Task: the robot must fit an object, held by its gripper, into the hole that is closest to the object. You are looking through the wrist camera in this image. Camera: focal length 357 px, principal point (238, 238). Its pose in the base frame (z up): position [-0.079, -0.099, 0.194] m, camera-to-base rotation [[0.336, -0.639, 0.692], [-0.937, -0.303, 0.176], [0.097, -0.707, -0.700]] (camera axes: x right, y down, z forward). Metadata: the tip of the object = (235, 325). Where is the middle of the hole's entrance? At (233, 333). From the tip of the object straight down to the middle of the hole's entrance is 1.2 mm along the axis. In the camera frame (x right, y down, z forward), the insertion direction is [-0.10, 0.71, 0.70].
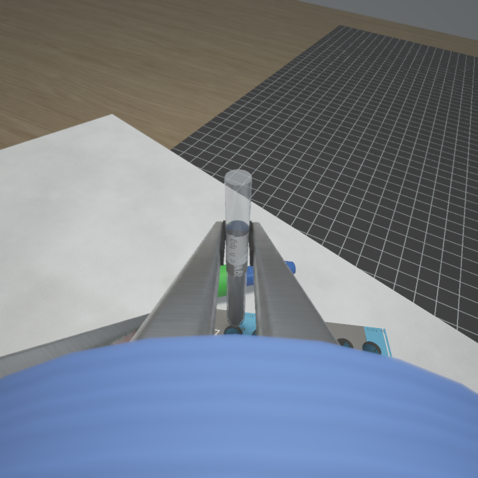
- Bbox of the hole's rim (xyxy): [223, 325, 242, 342]
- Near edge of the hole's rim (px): (231, 342)
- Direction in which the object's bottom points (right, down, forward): [-0.02, 0.70, 0.72]
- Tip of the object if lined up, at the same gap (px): (233, 332)

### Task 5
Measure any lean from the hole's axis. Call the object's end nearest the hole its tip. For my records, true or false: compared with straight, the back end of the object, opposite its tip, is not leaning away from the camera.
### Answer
True

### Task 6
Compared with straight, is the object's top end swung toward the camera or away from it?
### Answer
The top end is swung toward the camera.

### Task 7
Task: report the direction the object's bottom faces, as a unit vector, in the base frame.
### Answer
[0.05, -0.07, -1.00]

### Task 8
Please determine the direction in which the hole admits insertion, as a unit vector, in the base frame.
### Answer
[0.00, 0.00, -1.00]

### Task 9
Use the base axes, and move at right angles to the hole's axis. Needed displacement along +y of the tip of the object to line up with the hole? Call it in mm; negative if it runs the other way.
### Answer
-0.4

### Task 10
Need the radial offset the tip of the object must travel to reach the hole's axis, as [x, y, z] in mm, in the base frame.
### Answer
[-4.1, -0.4, 0.0]

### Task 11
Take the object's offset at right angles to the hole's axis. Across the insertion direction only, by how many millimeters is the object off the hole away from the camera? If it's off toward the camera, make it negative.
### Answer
+4.1 mm

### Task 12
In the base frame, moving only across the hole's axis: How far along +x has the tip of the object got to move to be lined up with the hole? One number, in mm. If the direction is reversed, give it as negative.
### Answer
-4.1
